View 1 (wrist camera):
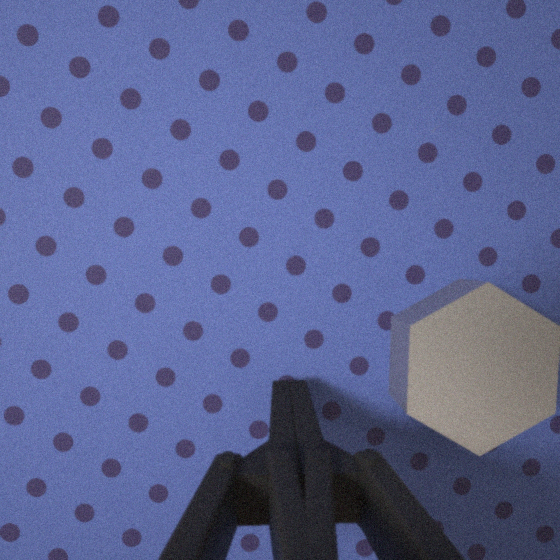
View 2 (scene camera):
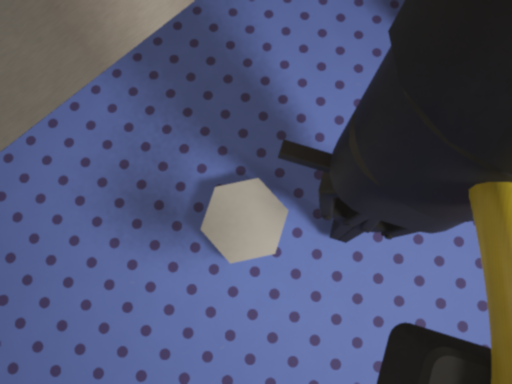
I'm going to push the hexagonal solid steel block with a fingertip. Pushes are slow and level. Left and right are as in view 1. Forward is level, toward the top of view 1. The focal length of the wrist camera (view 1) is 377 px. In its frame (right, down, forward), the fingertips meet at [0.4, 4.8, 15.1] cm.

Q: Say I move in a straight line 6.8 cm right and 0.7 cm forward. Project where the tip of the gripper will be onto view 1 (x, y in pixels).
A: [455, 381]

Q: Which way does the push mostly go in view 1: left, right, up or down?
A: right

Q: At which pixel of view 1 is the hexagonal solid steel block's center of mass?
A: [468, 362]

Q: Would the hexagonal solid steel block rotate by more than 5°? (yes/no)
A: yes
